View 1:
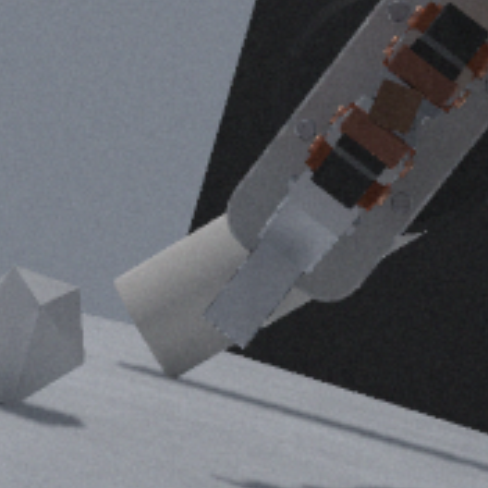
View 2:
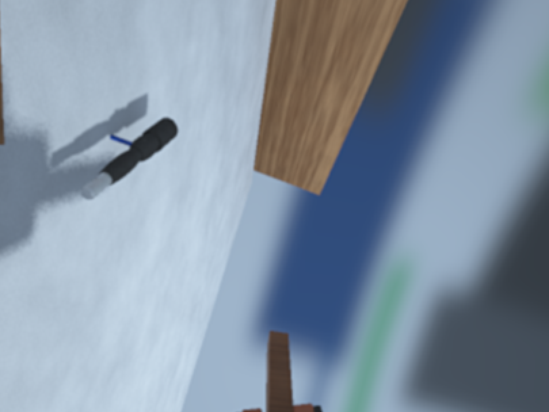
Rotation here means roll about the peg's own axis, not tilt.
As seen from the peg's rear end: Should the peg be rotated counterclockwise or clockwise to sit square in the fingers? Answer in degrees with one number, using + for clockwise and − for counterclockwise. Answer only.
-16
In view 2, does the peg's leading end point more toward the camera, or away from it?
Away
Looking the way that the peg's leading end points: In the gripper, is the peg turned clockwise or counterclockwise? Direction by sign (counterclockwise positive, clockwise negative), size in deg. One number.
-16
